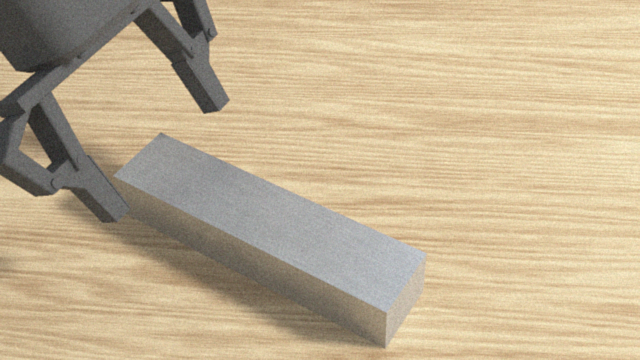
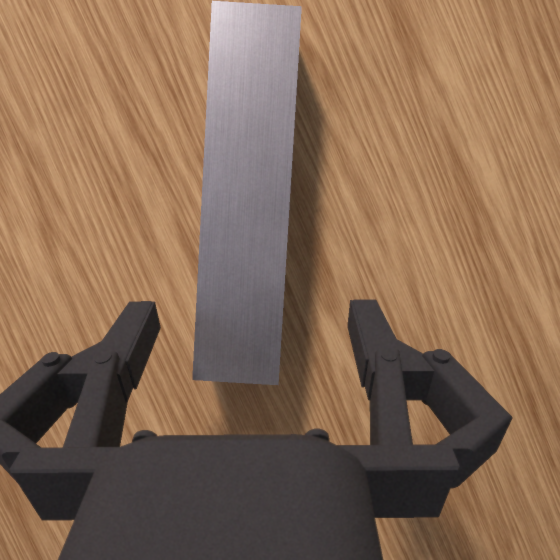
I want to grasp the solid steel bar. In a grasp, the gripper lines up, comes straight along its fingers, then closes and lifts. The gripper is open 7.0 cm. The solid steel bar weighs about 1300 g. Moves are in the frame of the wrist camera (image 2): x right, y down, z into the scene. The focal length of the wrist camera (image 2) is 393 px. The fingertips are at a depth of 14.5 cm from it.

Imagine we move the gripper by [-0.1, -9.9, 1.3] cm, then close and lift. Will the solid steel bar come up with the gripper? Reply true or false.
false

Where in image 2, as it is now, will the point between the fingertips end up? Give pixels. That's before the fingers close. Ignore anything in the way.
[253, 63]
